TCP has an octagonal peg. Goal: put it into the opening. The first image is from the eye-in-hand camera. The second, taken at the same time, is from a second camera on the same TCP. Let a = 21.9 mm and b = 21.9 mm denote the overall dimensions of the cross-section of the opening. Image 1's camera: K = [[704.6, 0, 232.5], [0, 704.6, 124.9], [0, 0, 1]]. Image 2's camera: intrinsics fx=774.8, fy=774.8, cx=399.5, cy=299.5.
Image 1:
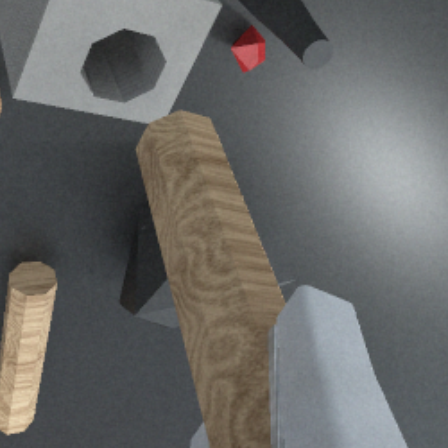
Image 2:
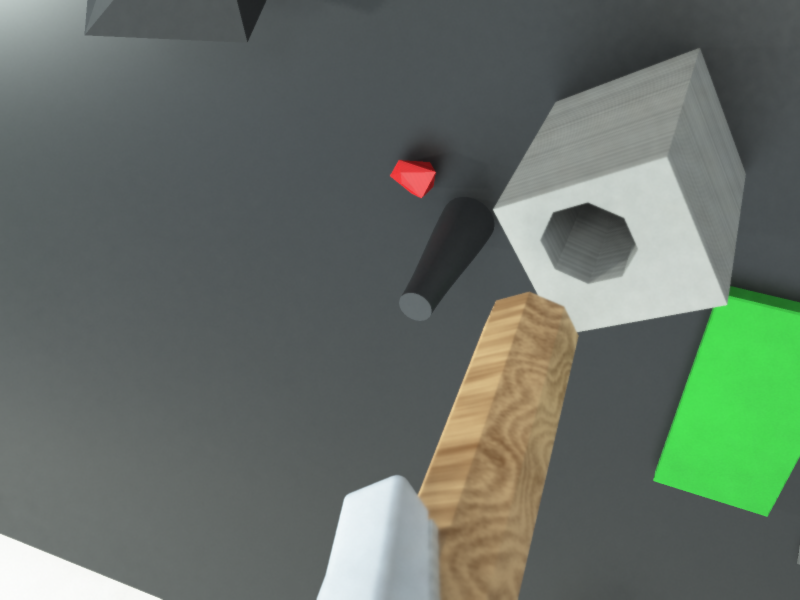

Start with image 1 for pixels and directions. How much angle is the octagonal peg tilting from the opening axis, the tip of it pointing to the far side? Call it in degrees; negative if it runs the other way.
3.1

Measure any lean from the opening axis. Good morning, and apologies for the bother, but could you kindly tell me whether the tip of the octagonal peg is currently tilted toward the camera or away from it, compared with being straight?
Away

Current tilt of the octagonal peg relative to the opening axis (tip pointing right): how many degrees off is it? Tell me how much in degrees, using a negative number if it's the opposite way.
4.7

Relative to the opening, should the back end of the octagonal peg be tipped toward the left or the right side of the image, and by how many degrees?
Toward the right side, 4.7 degrees

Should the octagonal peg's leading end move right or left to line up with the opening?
Left

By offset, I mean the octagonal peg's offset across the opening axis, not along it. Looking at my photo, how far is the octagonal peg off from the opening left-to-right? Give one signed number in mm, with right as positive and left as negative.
+4.2 mm

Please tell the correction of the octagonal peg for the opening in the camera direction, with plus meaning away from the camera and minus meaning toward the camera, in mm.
-4.3 mm

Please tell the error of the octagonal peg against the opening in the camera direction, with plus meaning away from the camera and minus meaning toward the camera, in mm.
+4.3 mm
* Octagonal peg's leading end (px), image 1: (178, 145)
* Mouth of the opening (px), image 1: (124, 67)
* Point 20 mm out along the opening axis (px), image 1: (143, 109)
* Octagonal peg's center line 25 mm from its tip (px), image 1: (201, 216)
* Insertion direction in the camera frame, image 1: [-0.35, -0.59, 0.73]
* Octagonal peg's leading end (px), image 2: (530, 330)
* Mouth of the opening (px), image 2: (588, 244)
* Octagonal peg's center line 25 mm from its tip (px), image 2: (506, 407)
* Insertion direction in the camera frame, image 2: [0.38, -0.59, 0.71]
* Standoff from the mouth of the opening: 0.0324 m
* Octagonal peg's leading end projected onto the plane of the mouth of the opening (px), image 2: (565, 249)
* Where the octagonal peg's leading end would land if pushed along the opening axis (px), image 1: (143, 72)

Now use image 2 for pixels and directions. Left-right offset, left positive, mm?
4.7 mm

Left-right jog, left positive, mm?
-4.7 mm

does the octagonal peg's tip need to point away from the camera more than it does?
no

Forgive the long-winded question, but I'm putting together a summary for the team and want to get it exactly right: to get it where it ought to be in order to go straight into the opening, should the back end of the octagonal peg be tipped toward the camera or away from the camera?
Away
